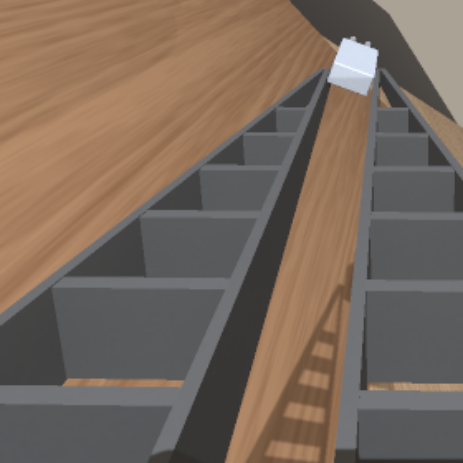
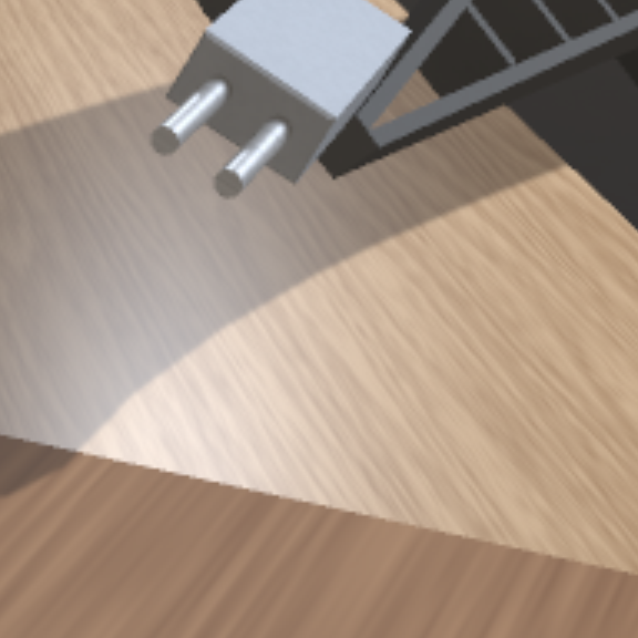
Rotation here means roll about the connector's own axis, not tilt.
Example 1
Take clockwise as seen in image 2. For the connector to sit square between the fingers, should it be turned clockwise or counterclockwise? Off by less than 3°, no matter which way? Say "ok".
clockwise
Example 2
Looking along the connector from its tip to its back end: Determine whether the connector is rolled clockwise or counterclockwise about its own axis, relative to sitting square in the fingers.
counterclockwise
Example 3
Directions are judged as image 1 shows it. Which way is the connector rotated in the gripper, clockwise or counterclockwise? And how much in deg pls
20.5° clockwise
